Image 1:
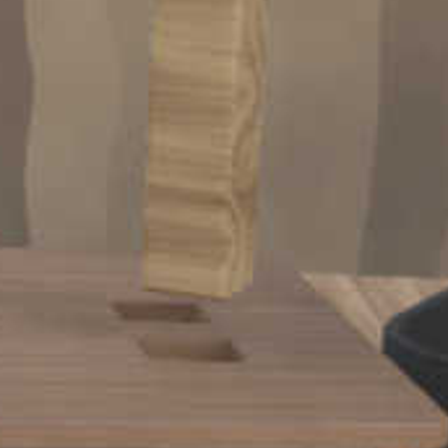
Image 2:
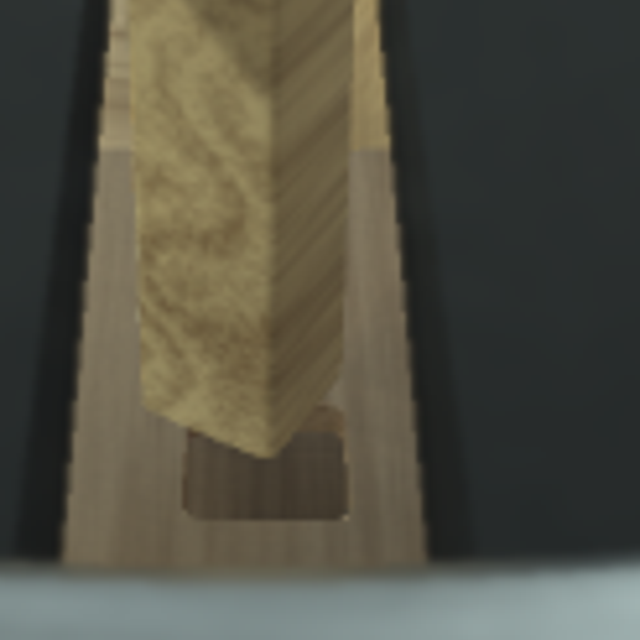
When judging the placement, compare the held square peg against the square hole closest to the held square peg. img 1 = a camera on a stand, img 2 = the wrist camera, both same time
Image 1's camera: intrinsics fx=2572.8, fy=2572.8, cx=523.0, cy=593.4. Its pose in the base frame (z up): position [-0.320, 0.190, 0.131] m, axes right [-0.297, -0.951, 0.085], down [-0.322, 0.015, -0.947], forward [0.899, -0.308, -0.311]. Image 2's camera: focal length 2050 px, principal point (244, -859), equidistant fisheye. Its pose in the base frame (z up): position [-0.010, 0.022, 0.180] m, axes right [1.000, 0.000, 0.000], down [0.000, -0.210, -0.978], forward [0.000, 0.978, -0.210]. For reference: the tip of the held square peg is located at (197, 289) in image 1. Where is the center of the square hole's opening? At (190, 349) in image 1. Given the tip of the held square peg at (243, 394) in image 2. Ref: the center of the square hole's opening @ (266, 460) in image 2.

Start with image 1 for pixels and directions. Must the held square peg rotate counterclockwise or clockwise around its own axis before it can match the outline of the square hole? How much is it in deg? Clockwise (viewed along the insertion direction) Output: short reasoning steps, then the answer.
Across its tip, its midline runs from (161, 284) to (234, 294)
Matched to the square hole, that would run from (159, 288) to (235, 290)
So it's rolled about 31° clockwise
=> 31° counterclockwise
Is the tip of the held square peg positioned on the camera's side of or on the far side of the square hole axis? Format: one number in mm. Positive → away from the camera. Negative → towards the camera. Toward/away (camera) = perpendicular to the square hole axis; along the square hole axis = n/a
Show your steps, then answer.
Image 1: tip at (197, 289), square hole at (190, 349)
Image 2: tip at (243, 394), square hole at (266, 460)
Let g be the gap along the axis, d the offset away from image 1's camera, and s the offset to the right in image 1
s ≈ 0.5 mm
In image 1 it looks 7.4 mm out along the axis: 0.97 g + 0.23 d = 7.4
In image 2 it looks -1.8 mm across the axis (right is positive): 0.98 d - 0.17 s = -1.8
Solving: g = 8.0 mm, d = -1.8 mm
=> -1.8
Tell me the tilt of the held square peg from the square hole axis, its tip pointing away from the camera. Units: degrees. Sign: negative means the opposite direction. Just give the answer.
0
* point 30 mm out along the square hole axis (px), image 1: (201, 109)
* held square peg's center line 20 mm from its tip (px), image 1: (205, 127)
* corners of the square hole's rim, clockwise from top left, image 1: (134, 337), (228, 339), (247, 361), (150, 360)
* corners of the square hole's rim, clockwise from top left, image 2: (188, 405), (344, 404), (350, 517), (184, 518)
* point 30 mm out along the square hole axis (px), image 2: (269, 178)
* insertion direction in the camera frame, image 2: [0.00, 0.98, 0.21]
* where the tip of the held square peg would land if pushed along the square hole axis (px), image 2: (243, 462)
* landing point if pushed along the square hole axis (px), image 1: (194, 353)
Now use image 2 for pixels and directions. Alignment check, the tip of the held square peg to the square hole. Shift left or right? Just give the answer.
right
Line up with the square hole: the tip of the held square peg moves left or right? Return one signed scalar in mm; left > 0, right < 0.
-1.8
